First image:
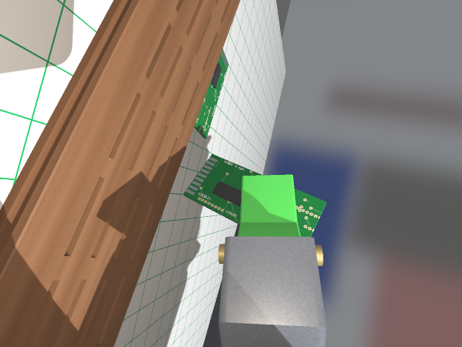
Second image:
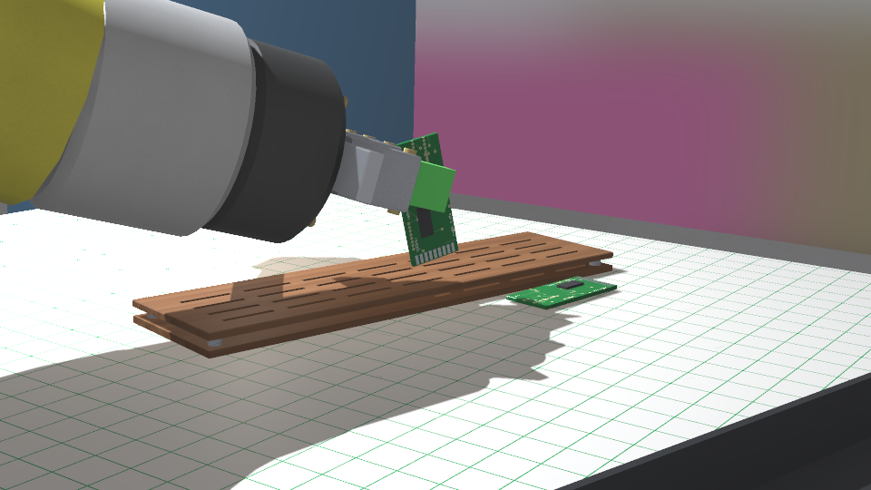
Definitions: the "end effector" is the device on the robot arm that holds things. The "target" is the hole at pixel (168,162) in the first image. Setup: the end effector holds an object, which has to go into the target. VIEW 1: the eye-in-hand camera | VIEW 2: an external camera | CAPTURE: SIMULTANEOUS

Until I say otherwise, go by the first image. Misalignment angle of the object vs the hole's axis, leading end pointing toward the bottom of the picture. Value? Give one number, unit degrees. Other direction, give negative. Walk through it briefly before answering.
Leading end at x=198, y=174
30 mm back along its center line: x=267, y=206
If it were straight, that would be at x=274, y=191
The difference has a component of 15.9 px toward the bottom of the picture
At about 2.84 px/mm, that's 15.9 / 2.84 = 5.6 mm
Its tail end leans asin(5.6 / 30) = 11° that way, so its leading end points toward the top of the picture
So: -11
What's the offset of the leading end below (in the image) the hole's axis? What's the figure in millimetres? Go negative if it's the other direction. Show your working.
Leading end at x=198, y=174, hole at x=168, y=162
Gap along the axis ≈ 10.4 mm
Pushed straight in, it lands at x=175, y=168
Its miss has a component of 4.9 px toward the bottom of the picture
Scale that way ≈ 2.57 px/mm
Offset = 4.9 / 2.57 = 1.9 mm
So: 1.9
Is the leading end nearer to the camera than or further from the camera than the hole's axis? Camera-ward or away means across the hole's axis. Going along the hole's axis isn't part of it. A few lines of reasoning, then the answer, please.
The first image: leading end at x=198, y=174, hole at x=168, y=162
The second image: leading end at x=435, y=258, hole at x=423, y=281
Let g be the gap along the axis, d the offset away from the first image's camera, and s the offset downward in the first image
s ≈ 1.9 mm
In the first image it looks 12.2 mm out along the axis: 0.87 g + 0.5 d - 0.01 s = 12.2
In the second image it looks 4.3 mm across the axis (right is positive): 0.83 d - 0.55 s = 4.3
Solving: g = 10.3 mm, d = 6.4 mm
So: further
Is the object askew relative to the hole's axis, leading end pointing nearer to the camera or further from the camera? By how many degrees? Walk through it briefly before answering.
If it were straight, the object would be seen about 67° from end-on
It's seen about 61° from end-on
Its tail end leans 67 - 61 = 6° nearer to the camera, so its leading end points further from the camera
So: 6 degrees further
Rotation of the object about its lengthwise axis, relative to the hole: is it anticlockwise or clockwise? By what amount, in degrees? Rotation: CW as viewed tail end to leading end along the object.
11 degrees clockwise
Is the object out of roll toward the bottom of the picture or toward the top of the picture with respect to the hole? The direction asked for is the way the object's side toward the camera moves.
up
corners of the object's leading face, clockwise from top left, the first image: x=211, y=153, x=212, y=156, x=184, y=195, x=182, y=194
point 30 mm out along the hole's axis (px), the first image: x=243, y=178
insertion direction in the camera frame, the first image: [-0.94, -0.20, 0.28]
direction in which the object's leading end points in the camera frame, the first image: [-0.84, -0.37, 0.39]
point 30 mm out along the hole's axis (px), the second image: x=425, y=204
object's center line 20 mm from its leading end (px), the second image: x=426, y=208
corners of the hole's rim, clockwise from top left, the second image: x=401, y=284, x=441, y=276, x=445, y=277, x=404, y=285
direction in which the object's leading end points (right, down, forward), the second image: [0.17, 0.93, 0.31]
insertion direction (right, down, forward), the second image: [-0.03, 0.97, 0.22]
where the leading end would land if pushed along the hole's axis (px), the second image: x=434, y=284
